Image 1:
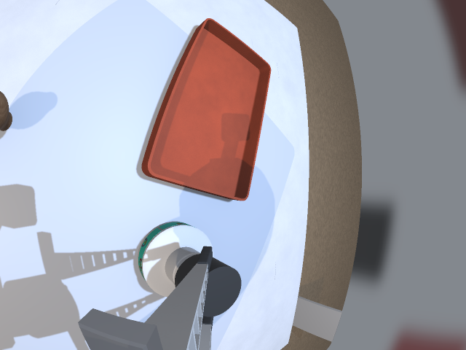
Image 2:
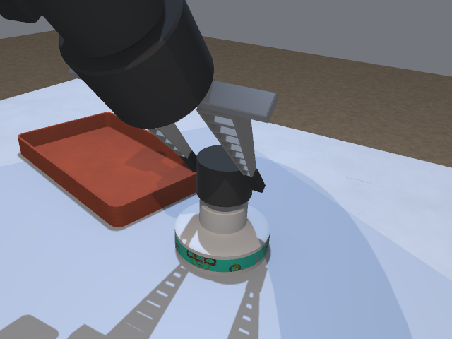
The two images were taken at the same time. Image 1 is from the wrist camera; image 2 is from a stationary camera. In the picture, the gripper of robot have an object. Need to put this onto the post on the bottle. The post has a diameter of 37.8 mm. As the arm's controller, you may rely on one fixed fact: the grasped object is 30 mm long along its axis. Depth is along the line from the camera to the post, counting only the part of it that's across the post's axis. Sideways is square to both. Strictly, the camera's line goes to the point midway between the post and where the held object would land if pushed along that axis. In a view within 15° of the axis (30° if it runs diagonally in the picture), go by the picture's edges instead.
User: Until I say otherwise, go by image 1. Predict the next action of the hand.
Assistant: It's lined up and straight, so slide it straight on.

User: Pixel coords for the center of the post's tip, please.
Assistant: (193,273)

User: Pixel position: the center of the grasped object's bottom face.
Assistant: (197,277)

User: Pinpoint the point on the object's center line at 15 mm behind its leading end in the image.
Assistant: (207,284)

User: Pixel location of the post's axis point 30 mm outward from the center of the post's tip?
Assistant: (213,288)

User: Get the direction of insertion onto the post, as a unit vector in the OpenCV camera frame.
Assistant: [-0.65, 0.00, 0.76]

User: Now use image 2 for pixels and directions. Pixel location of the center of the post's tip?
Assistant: (223,200)

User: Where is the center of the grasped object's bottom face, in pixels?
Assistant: (224,191)

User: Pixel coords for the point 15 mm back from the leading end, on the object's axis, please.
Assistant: (225,174)

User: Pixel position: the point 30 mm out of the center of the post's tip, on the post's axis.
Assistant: (225,166)

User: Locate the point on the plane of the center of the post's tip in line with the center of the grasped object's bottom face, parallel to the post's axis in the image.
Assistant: (223,200)

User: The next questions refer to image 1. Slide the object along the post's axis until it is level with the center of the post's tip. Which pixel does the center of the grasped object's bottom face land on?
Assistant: (192,273)
